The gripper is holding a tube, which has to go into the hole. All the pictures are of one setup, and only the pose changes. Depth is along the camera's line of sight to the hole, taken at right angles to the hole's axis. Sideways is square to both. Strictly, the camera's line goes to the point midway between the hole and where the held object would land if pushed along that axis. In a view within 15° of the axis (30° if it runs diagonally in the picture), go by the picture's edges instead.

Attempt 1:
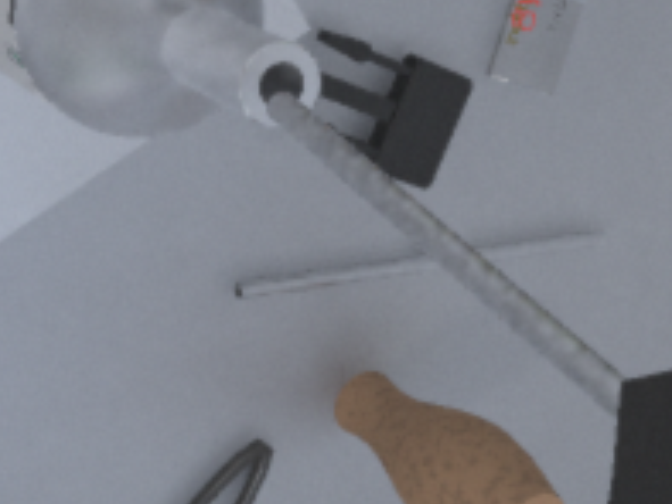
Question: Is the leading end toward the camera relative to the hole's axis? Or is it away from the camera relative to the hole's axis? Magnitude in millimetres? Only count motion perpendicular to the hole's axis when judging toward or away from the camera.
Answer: Toward, 3.7 mm

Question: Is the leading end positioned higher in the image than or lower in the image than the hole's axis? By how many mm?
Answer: Lower, 2.9 mm

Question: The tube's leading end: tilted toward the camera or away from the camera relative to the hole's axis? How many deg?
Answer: Toward, 14 degrees
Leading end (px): [280, 105]
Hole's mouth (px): [281, 85]
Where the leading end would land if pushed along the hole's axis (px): [254, 92]

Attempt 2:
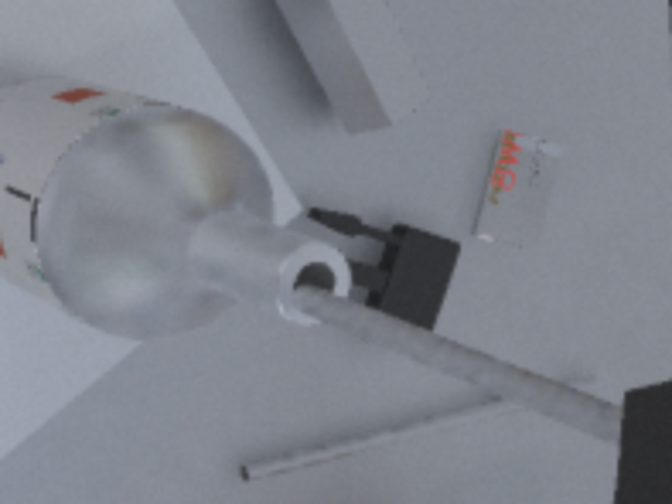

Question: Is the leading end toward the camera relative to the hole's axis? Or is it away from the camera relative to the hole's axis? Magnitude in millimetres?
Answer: Toward, 1.1 mm

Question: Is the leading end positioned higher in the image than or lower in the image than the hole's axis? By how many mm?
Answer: Lower, 2.7 mm

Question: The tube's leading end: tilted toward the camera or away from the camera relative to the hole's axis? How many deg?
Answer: Away, 1 degree
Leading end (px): [305, 298]
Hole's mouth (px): [314, 284]
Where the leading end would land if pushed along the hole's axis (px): [303, 297]
